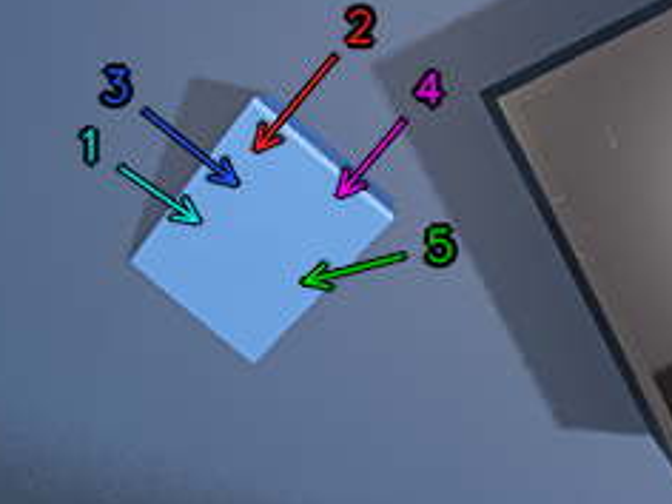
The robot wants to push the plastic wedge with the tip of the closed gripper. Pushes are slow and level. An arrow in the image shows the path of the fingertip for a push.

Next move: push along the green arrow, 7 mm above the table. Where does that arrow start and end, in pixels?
From (402, 256) to (305, 281)

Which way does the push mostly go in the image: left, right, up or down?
left

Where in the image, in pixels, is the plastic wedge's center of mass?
(276, 212)

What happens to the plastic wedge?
It slides, and turns clockwise by about 20° (seen from above).
